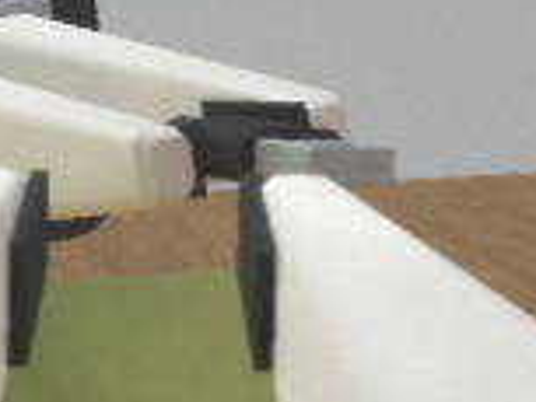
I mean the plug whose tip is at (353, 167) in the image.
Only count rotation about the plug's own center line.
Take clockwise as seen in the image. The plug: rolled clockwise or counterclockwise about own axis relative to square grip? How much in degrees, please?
clockwise, 11 degrees

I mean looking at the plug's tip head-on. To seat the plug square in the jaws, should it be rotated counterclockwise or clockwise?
counterclockwise

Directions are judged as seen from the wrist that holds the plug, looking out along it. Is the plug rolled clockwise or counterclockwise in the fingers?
counterclockwise

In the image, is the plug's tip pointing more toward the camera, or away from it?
toward

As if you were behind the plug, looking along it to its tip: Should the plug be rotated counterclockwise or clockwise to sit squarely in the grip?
clockwise
